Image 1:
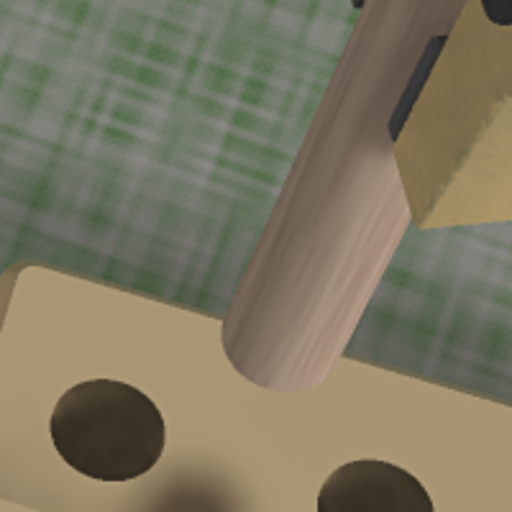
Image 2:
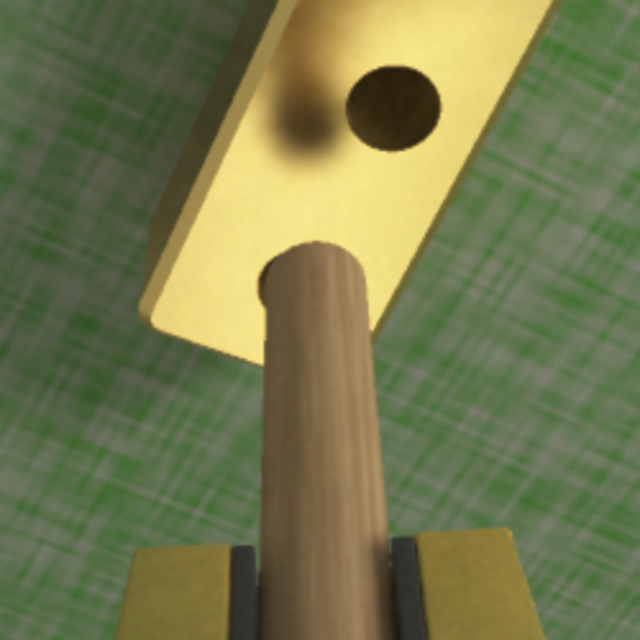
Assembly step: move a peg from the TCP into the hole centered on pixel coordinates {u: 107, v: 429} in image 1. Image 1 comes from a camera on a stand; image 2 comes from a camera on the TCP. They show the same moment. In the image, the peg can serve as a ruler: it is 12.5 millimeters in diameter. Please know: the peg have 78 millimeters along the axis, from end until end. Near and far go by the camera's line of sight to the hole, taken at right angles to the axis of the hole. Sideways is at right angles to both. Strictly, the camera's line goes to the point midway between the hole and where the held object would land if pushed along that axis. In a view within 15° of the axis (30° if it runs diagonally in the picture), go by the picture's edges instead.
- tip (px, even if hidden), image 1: (278, 344)
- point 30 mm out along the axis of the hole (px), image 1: (162, 300)
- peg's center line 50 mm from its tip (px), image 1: (400, 88)
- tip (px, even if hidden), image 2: (315, 280)
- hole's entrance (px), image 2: (302, 287)
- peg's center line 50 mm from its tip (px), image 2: (324, 556)
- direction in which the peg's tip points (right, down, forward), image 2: [-0.05, -0.47, 0.88]
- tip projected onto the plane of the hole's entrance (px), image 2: (311, 199)
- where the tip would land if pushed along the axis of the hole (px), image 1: (234, 432)

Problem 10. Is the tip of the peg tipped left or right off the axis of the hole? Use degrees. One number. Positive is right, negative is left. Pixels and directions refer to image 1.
0.4

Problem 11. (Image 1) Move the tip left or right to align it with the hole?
left

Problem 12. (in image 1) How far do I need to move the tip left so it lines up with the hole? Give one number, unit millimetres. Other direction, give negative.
12.7

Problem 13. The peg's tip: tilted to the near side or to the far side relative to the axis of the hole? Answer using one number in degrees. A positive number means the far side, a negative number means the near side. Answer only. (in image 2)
0.0

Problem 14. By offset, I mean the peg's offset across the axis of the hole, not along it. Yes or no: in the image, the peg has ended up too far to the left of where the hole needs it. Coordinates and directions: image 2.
No

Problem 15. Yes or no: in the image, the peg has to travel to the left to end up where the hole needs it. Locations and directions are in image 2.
Yes
